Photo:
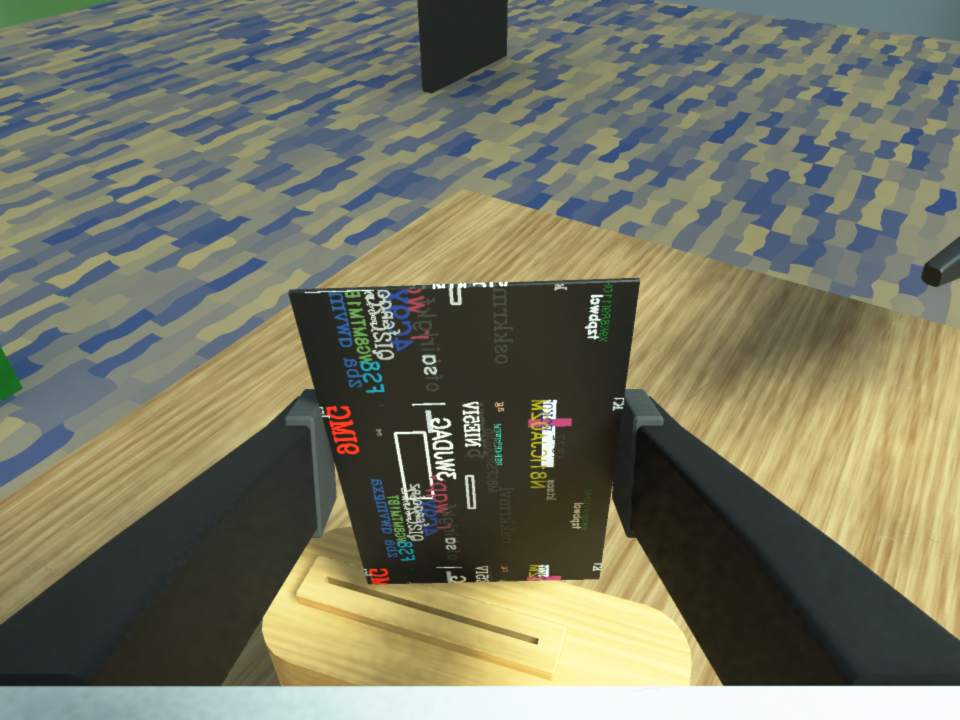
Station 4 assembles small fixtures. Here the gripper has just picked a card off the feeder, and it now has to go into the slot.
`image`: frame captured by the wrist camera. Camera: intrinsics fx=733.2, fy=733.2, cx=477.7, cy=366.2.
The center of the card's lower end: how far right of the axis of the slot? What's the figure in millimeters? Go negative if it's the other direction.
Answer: 13

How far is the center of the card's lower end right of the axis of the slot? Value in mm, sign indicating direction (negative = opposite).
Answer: 13

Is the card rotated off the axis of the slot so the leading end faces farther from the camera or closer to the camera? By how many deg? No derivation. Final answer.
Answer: farther, 3.8°

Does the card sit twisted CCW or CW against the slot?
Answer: It sits twisted 18.3° CCW.

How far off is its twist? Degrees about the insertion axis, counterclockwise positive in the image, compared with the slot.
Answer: +18.3

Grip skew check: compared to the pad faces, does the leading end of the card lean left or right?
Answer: right

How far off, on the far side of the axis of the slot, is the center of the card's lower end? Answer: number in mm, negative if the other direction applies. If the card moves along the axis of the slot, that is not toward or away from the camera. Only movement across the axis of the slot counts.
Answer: 1

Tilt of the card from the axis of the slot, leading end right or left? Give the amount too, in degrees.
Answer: right, 2.0°

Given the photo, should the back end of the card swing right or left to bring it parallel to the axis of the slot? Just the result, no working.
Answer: right
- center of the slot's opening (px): (427, 609)
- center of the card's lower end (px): (483, 580)
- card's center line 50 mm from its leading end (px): (473, 439)
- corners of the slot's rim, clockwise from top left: (329, 577), (536, 637), (534, 644), (326, 582)
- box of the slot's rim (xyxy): [326, 577, 536, 644]
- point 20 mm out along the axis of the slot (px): (423, 558)
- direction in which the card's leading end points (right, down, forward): [0.04, 0.73, 0.68]

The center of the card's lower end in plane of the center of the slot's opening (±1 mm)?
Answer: no
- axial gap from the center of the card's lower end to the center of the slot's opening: 9 mm
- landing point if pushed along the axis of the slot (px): (483, 603)
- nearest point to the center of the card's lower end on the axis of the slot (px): (425, 586)
